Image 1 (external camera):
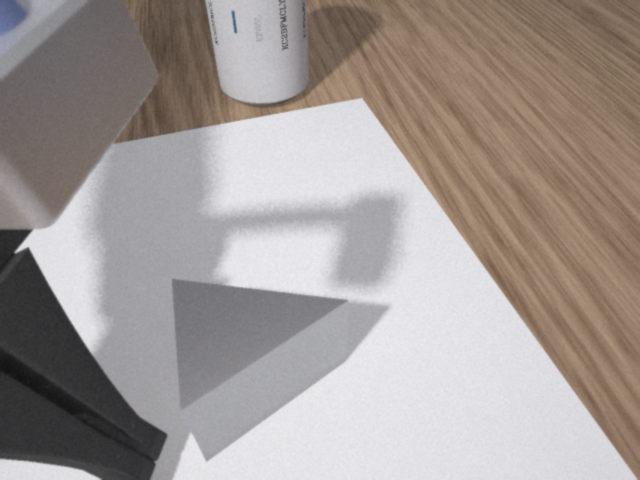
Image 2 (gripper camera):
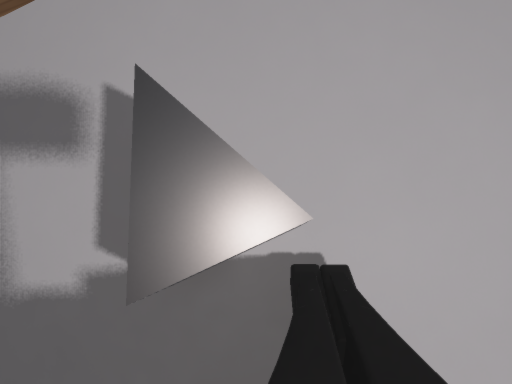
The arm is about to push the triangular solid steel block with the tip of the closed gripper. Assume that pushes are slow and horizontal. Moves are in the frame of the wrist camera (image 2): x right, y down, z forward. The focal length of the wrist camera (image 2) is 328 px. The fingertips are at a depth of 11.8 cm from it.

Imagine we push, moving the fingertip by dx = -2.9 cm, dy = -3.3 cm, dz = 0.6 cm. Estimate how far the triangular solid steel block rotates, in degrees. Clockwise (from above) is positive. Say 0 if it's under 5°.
-33
